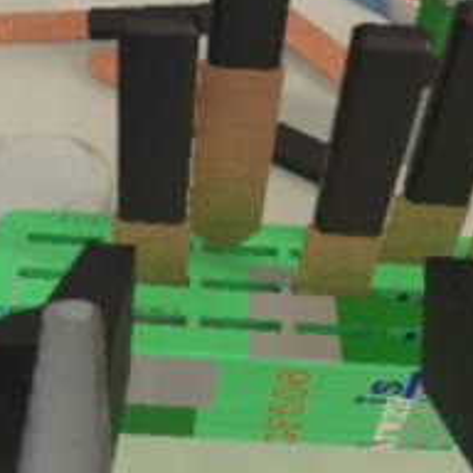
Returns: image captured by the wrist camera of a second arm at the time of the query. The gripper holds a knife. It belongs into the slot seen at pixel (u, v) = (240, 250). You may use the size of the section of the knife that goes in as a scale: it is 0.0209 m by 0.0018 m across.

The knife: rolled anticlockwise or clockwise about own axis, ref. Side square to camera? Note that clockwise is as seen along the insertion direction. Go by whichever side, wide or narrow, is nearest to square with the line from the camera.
anticlockwise
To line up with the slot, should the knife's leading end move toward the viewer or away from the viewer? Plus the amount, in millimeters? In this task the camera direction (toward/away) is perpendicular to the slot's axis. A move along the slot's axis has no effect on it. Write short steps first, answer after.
Tip at [221, 244], slot at [240, 250]
Gap along the axis ≈ 2.5 mm
Pushed straight in, it lands at [221, 249]
Its miss has a component of 2.2 px toward the viewer
Scale that way ≈ 2.86 px/mm
Offset = 2.2 / 2.86 = 0.8 mm
So: 0.8 mm away
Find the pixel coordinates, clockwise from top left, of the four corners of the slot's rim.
[203, 243], [278, 247], [278, 257], [202, 252]
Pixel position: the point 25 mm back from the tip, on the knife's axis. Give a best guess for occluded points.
[228, 186]
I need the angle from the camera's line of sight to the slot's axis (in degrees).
37
